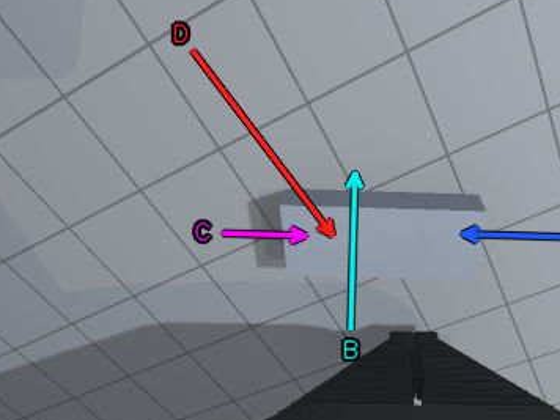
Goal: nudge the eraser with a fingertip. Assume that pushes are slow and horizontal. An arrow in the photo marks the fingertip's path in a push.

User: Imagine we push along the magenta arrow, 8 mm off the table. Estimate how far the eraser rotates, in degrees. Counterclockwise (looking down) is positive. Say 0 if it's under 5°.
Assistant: 0
